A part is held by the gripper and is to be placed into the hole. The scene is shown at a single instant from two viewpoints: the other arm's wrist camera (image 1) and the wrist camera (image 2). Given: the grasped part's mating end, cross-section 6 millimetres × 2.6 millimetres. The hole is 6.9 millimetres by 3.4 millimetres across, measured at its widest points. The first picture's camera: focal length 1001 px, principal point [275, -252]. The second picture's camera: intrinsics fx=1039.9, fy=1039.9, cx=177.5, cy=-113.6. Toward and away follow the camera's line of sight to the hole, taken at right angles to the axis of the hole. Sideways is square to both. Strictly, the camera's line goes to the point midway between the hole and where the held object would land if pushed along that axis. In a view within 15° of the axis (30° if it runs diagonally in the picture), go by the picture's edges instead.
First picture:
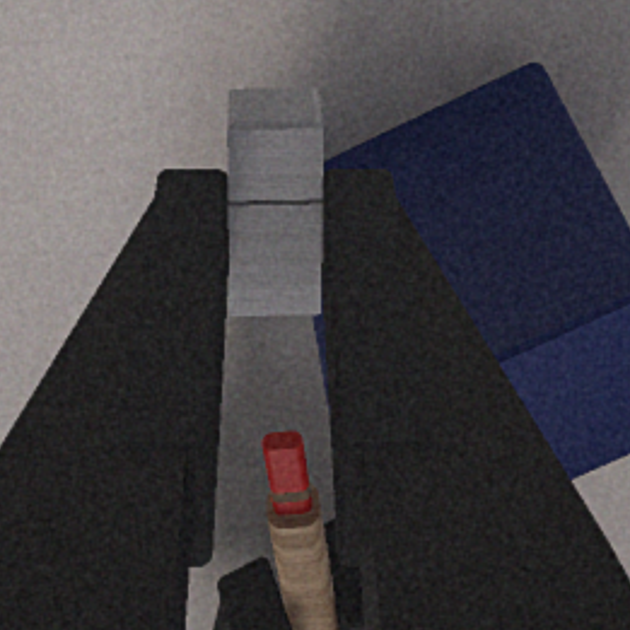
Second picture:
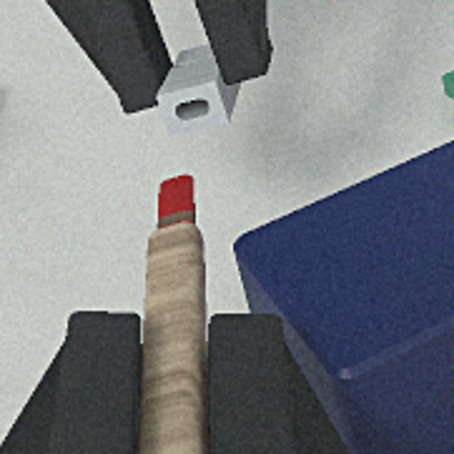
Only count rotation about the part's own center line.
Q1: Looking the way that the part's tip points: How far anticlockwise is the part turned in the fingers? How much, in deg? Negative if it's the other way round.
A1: 20
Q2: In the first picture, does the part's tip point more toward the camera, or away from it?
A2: Toward
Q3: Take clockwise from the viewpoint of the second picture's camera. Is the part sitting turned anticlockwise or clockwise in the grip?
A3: Anticlockwise
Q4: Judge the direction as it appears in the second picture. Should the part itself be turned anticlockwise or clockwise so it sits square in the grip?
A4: Clockwise
